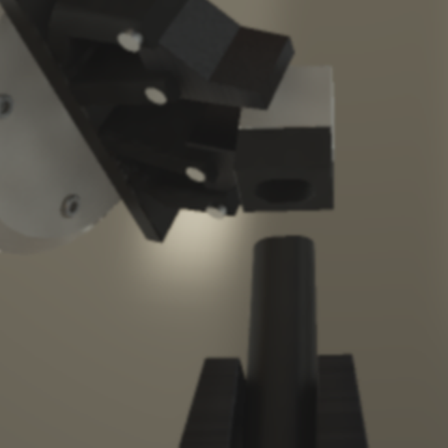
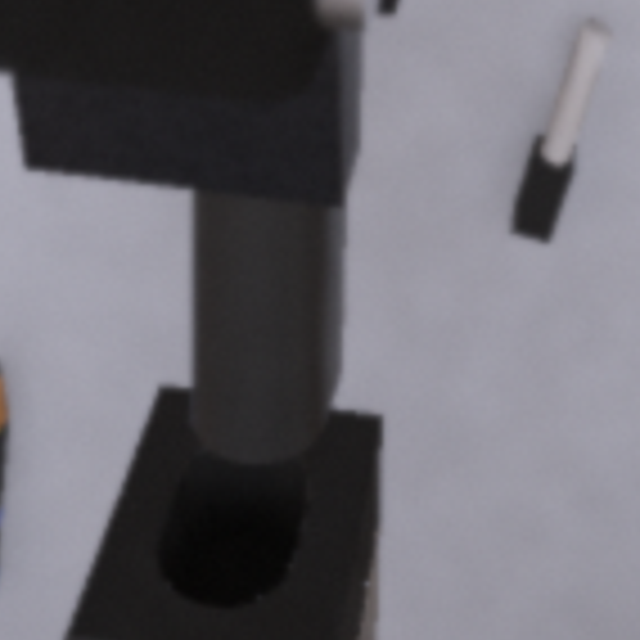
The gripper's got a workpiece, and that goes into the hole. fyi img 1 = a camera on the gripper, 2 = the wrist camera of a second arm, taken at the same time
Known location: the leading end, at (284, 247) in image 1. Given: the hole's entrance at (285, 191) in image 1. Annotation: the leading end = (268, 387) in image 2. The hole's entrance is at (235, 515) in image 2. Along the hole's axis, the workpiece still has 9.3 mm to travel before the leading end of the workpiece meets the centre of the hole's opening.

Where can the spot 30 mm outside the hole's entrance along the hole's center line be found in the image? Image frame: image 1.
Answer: (271, 382)

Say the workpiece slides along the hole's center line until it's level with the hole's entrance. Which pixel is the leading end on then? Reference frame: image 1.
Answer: (287, 197)

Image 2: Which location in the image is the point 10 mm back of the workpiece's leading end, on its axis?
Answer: (270, 234)

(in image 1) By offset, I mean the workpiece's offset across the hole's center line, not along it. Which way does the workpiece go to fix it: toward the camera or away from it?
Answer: Toward the camera, 1.9 mm.

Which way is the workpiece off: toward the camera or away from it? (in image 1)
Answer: Away from the camera, 1.9 mm.

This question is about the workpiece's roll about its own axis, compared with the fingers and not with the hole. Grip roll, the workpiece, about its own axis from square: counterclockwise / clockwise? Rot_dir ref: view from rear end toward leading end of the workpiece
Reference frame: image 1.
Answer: Clockwise

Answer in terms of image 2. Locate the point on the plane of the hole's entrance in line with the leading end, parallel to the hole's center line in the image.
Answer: (268, 516)

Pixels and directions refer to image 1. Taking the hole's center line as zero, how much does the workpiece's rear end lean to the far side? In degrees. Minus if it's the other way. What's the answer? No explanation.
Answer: 0

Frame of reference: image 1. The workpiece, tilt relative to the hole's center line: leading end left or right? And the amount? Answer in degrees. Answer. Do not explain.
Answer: Left, 3°

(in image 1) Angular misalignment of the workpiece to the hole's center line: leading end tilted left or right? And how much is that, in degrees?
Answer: Left, 3°

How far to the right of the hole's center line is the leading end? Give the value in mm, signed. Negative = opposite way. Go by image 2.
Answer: +1.9

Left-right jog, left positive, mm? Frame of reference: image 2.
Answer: 1.9 mm
